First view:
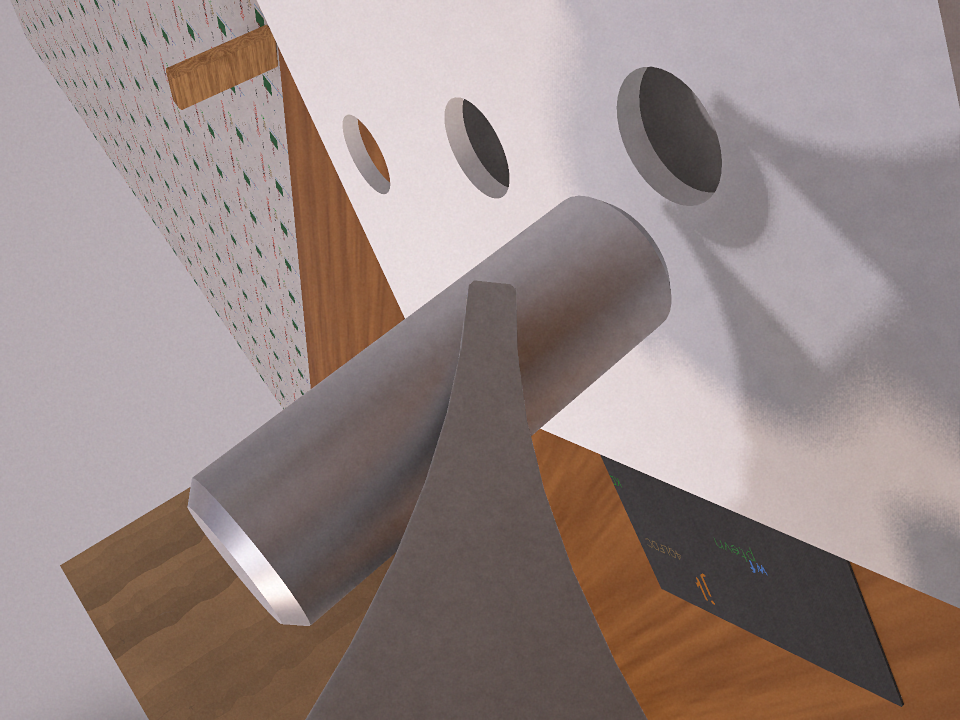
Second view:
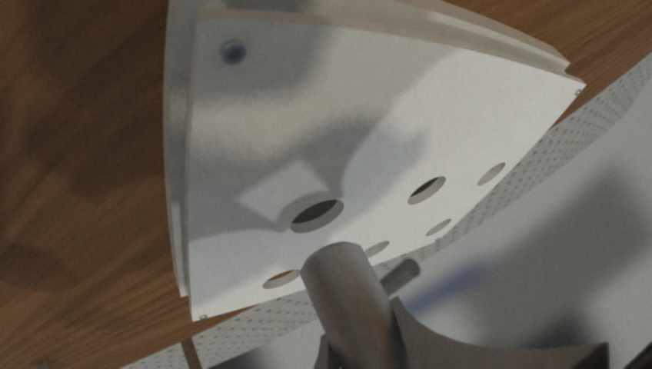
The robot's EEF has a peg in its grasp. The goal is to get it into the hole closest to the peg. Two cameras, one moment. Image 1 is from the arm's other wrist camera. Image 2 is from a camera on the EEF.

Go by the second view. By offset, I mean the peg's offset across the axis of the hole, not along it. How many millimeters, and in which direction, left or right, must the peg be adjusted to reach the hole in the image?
2.4 mm, right

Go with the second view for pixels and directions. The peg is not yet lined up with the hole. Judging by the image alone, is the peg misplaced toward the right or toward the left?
Toward the left

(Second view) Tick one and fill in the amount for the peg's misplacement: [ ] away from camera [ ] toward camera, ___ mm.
Toward camera, 10.5 mm

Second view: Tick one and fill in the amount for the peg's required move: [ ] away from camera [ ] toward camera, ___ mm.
Away from camera, 10.5 mm

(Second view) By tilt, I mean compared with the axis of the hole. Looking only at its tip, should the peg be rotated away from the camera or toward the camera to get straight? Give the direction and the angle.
Toward the camera, 6°
